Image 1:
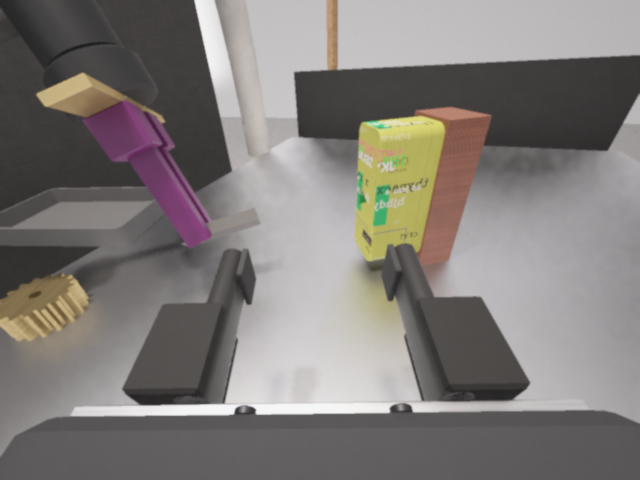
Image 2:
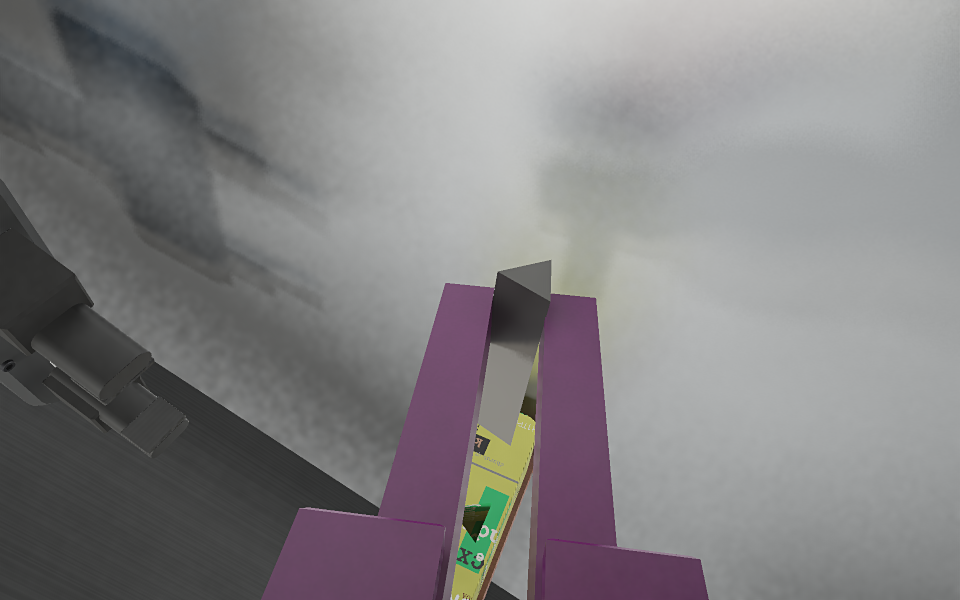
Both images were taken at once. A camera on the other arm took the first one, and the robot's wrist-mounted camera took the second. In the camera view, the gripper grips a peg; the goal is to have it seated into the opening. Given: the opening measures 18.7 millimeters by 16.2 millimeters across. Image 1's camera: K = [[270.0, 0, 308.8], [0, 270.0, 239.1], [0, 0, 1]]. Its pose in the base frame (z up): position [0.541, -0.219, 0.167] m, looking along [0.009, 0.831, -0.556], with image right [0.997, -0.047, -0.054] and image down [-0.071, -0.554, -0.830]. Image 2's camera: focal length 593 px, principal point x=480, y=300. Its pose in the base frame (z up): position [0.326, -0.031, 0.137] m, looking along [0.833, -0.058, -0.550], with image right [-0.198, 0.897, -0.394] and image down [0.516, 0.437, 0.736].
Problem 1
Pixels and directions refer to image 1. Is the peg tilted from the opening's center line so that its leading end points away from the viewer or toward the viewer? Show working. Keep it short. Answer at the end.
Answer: If it were straight, the peg would be seen about 91° from end-on
It's seen about 96° from end-on
Its rear end leans 96 - 91 = 5° away from the viewer, so its leading end points toward the viewer
Answer: Toward
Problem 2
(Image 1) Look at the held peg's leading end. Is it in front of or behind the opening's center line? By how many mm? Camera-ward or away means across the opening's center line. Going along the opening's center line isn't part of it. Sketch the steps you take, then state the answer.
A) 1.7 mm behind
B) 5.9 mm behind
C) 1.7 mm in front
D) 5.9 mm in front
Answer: Image 1: leading end at x=257, y=216, opening at x=361, y=196
Image 2: leading end at x=498, y=423, opening at x=472, y=517
Let g be the gap along the axis, d the offset away from image 1's camera, and s the offset downward in image 1
s ≈ 3.6 mm
In image 1 it looks 86.0 mm out along the axis: 0.93 g + 0.36 d = 86.0
In image 2 it looks 5.2 mm across the axis (right is positive): 0.99 d - 0.17 s = 5.2
Solving: g = 90.2 mm, d = 5.9 mm
Answer: B
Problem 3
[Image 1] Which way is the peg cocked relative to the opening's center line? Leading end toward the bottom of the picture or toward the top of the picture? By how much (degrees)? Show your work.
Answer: Leading end at x=257, y=216
30 mm back along its center line: x=223, y=228
If it were straight, that would be at x=221, y=222
The difference has a component of 5.8 px toward the bottom of the picture
At about 1.22 px/mm, that's 5.8 / 1.22 = 4.8 mm
Its rear end leans asin(4.8 / 30) = 9° that way, so its leading end points toward the top of the picture
Answer: 9° up
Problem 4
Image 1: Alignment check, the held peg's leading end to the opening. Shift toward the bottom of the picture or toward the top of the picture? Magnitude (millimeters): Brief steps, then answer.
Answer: Leading end at x=257, y=216, opening at x=361, y=196
Gap along the axis ≈ 89.9 mm
Pushed straight in, it lands at x=360, y=201
Its miss has a component of 4.1 px toward the bottom of the picture
Scale that way ≈ 1.15 px/mm
Offset = 4.1 / 1.15 = 3.6 mm
Answer: 3.6 mm up
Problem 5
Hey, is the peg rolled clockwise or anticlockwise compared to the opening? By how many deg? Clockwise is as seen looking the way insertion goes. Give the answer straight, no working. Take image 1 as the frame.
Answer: 16° anticlockwise
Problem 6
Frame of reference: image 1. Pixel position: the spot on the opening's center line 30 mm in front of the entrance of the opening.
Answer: x=328, y=202
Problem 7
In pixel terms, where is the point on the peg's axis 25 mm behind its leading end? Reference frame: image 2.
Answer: x=510, y=374
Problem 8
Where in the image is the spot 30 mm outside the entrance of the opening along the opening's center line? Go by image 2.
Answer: x=474, y=495
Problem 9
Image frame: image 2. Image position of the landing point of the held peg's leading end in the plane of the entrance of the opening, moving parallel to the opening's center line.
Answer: x=485, y=508
